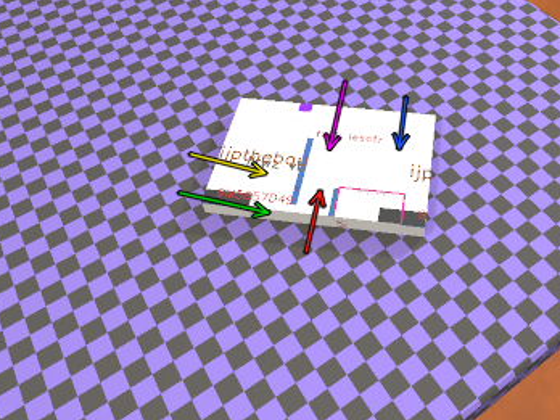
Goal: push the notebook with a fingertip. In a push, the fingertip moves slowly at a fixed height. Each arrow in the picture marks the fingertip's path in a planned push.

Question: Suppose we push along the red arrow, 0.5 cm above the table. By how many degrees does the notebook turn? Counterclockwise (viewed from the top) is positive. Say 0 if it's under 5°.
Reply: 0
